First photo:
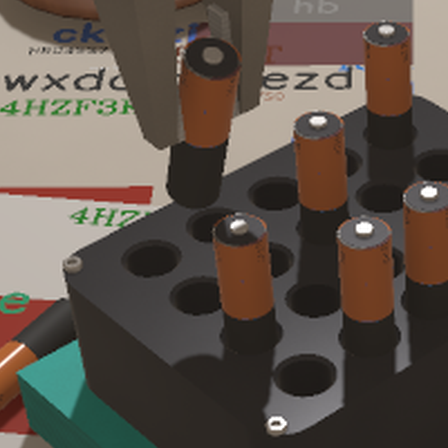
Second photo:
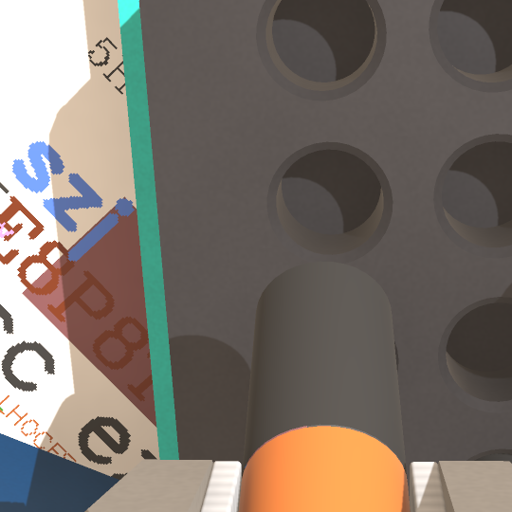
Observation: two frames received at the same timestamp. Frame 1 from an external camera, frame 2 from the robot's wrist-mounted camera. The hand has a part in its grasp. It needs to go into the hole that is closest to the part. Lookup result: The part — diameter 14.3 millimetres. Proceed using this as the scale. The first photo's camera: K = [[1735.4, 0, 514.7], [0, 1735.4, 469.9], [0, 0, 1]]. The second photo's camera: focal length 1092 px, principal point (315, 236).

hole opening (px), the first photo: (200, 295)
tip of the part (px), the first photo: (193, 189)
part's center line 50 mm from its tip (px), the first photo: (212, 57)
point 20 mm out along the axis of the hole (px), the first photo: (192, 239)
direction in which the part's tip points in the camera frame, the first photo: [-0.25, 0.51, 0.83]
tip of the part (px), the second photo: (323, 316)
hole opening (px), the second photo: (329, 204)
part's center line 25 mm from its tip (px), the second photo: (324, 487)
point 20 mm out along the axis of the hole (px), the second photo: (326, 237)
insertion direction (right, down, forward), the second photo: [0.03, -0.23, 0.97]
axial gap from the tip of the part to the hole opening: 39.0 mm
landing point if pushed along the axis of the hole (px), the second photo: (329, 232)
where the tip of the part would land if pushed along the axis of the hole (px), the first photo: (208, 302)
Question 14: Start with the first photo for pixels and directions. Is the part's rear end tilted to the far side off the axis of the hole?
no
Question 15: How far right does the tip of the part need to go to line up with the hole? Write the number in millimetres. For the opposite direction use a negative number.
-2.0
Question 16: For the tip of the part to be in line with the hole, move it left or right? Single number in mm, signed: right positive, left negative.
-2.0
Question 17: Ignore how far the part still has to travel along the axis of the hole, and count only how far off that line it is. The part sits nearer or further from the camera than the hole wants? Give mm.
Nearer, 3.4 mm.
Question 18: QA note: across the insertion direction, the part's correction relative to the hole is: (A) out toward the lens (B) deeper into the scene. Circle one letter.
B
